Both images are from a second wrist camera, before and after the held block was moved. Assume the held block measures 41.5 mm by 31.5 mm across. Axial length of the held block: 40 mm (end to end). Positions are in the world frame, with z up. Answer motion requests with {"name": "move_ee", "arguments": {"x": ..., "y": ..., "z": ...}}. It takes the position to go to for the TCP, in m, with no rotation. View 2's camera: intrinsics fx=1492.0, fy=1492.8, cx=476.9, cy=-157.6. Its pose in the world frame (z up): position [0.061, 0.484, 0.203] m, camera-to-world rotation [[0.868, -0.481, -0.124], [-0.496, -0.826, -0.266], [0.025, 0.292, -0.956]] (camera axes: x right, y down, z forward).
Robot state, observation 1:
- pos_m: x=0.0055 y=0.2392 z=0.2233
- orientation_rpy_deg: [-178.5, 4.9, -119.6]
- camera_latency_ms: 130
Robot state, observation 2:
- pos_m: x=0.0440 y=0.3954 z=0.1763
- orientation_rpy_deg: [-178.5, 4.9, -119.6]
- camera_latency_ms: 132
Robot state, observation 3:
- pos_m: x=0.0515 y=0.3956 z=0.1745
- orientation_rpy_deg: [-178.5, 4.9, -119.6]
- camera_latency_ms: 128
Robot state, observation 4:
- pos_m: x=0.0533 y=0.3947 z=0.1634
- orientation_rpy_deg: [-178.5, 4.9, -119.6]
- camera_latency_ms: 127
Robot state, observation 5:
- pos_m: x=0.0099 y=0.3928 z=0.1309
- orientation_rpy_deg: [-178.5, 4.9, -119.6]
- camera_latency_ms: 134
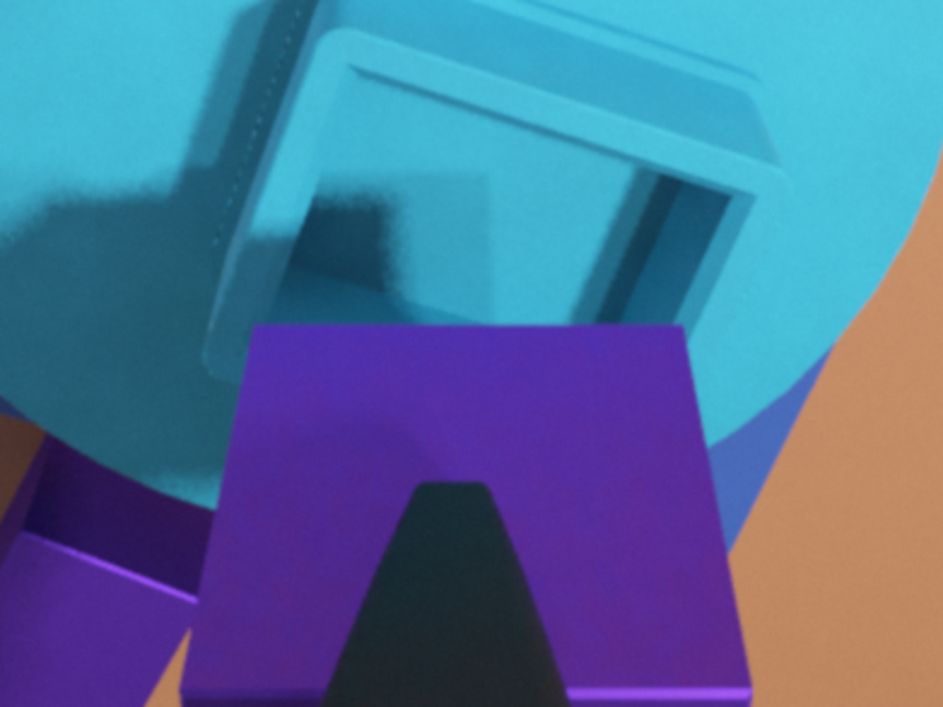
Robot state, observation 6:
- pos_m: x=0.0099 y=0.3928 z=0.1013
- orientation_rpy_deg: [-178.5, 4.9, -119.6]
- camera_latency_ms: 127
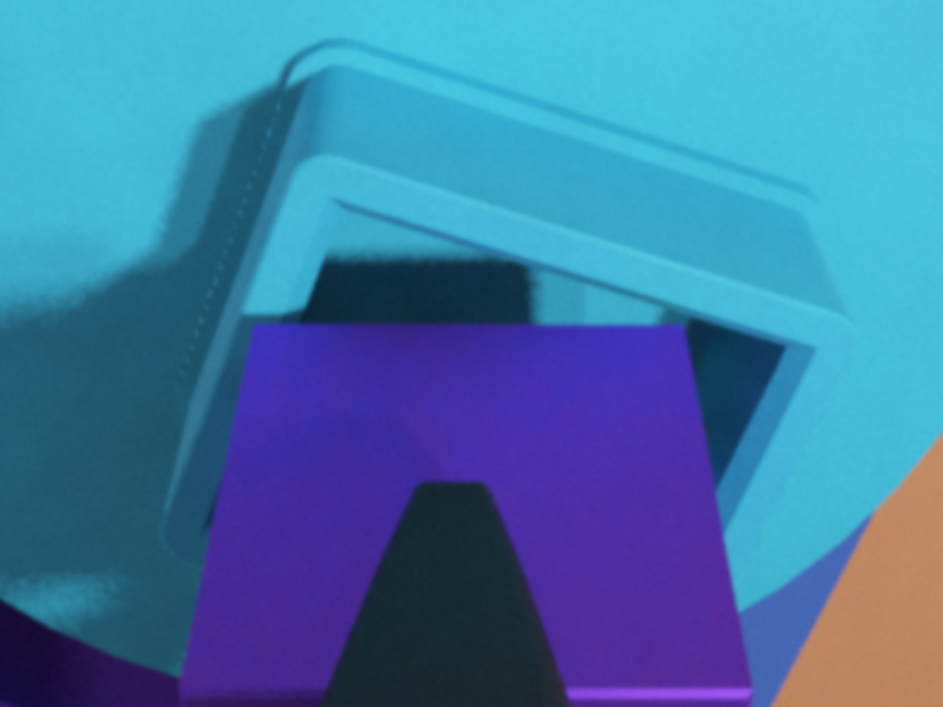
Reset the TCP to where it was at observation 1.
{"name": "move_ee", "arguments": {"x": 0.0055, "y": 0.2392, "z": 0.2233}}
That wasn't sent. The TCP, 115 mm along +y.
{"name": "move_ee", "arguments": {"x": 0.0099, "y": 0.5078, "z": 0.1013}}
